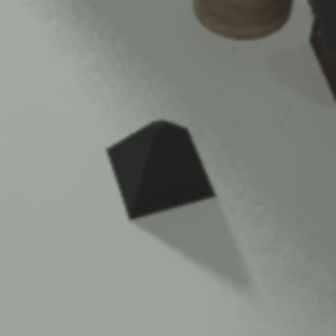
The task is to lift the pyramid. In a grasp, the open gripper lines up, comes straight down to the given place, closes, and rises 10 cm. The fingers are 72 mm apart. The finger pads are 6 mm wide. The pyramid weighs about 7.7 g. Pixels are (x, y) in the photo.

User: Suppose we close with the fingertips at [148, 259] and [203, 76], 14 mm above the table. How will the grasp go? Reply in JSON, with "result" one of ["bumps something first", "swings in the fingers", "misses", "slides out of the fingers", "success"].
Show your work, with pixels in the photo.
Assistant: Way in: clear.
The fingers overlap it by 9 mm from their tips.
They meet a corner or a slope.
That's too steep for friction to hold.
Answer: {"result": "slides out of the fingers"}
